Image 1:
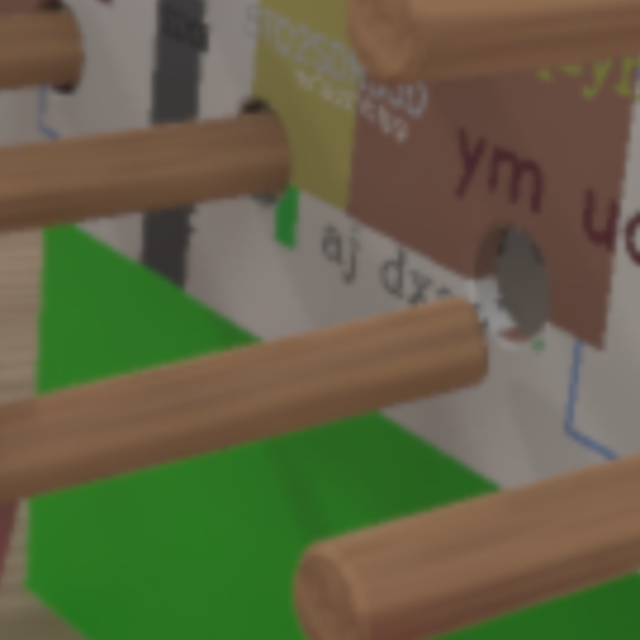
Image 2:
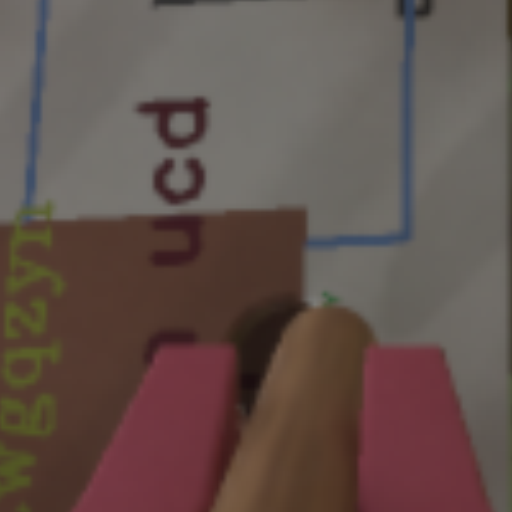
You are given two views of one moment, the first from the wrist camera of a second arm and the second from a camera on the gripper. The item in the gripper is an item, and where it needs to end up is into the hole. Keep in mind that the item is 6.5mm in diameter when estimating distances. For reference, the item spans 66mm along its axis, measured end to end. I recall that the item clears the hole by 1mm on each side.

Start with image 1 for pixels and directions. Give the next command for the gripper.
Tilt the item's back end 24 degrees nearer to the camera, pivoting on its tip. Move the item 3.3 mm toward the top of the picture and 1.7 mm nearer to the camera. Then guide it straight in.
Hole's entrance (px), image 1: [507, 285]
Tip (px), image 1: [475, 338]
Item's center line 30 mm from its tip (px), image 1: [53, 441]
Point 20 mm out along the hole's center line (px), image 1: [275, 332]
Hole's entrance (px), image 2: [284, 363]
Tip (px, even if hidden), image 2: [329, 354]
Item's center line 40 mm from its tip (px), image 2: [296, 478]
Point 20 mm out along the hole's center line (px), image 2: [192, 295]
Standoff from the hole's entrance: 2.4 mm
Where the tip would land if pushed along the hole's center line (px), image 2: [339, 361]
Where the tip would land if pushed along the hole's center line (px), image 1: [502, 333]
